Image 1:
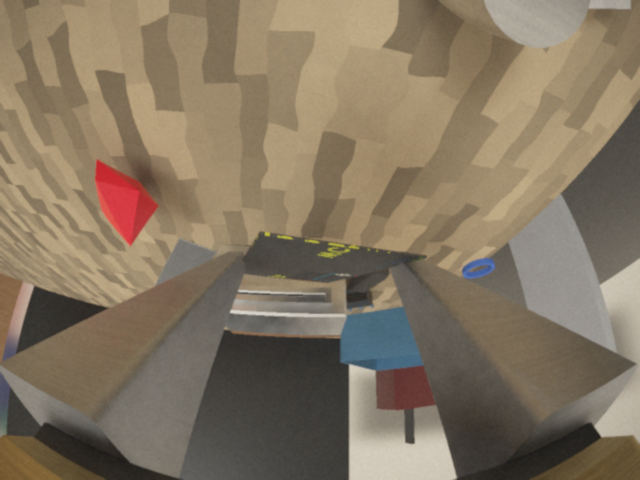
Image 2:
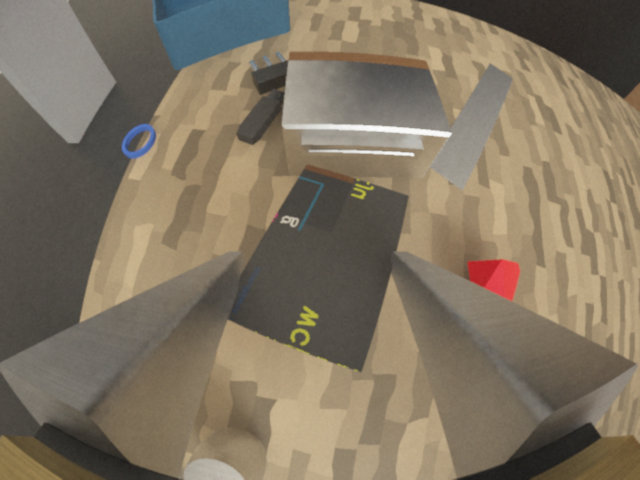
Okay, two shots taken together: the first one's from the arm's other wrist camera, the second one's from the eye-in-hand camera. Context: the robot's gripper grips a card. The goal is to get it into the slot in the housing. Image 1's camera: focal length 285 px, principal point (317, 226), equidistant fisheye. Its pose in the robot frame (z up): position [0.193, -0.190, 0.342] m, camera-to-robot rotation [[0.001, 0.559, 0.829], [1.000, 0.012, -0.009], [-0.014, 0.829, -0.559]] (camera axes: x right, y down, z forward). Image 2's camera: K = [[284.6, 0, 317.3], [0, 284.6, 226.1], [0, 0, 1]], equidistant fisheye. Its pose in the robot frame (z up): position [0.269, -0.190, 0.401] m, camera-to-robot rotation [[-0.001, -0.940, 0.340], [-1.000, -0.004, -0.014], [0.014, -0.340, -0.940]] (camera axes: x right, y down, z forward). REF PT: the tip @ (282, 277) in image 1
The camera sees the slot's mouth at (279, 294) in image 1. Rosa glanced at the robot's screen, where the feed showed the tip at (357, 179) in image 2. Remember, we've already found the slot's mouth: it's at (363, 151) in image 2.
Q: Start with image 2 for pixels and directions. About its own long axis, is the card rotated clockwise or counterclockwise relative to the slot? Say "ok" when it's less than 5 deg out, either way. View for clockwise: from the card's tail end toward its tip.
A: ok

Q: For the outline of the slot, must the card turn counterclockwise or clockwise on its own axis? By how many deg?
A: 0.8 deg clockwise

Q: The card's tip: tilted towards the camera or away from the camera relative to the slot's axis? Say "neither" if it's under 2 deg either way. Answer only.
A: Away

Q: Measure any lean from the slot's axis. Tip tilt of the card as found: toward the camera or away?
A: As found, the tip is tilted 20.6° away from the camera.

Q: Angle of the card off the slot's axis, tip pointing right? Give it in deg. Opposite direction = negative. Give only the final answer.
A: 17.4

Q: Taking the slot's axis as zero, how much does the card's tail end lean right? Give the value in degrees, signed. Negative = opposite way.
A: -17.4

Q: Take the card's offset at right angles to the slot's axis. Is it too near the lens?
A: No

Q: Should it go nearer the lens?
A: Yes

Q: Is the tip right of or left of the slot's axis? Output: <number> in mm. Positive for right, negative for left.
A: -4.2

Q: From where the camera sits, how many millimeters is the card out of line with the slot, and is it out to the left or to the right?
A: 4.2 mm, to the left
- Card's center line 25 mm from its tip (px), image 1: (295, 272)
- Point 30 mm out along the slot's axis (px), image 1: (271, 273)
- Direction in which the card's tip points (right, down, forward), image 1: [-0.35, 0.27, 0.90]
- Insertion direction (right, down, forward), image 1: [0.00, 0.56, 0.83]
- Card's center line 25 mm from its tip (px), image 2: (342, 215)
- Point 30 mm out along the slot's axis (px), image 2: (367, 204)
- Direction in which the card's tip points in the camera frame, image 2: [0.35, -0.75, 0.57]
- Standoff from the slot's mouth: 14.0 mm
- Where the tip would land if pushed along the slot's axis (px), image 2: (355, 156)
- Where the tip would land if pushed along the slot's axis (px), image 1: (285, 287)

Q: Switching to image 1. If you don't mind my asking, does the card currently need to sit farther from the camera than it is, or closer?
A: closer

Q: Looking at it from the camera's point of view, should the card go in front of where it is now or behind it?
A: front
